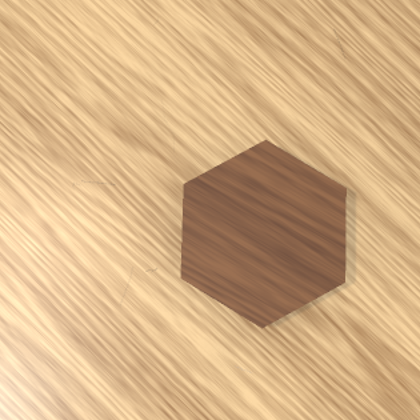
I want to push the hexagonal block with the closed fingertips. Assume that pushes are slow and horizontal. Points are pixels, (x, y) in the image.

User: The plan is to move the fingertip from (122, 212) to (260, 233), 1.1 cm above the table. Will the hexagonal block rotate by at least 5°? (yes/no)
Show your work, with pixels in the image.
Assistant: In the image, it goes mostly right.
The center of mass is at (262, 233).
The push's line passes through the center of mass.
Pushing right, through the center of mass, slides it with almost no turn.
Answer: no
